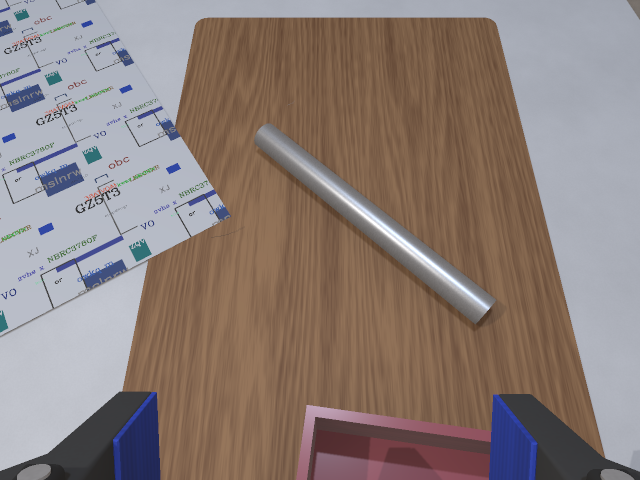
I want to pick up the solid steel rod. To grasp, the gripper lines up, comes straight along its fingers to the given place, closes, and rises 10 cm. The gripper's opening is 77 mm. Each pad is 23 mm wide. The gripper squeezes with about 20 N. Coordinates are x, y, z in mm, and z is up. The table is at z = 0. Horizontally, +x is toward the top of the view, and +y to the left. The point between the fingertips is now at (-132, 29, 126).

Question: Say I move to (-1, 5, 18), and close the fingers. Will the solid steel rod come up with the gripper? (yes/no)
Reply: no

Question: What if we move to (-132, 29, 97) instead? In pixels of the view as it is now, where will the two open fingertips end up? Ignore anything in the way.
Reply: (190, 448) and (458, 450)

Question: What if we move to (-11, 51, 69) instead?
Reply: (192, 167) and (359, 167)

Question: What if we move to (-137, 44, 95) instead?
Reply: (138, 468) and (407, 470)

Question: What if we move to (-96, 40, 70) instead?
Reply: (192, 347) and (399, 348)

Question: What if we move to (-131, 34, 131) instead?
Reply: (133, 430) and (476, 433)

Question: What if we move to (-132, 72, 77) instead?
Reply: (76, 453) and (312, 454)
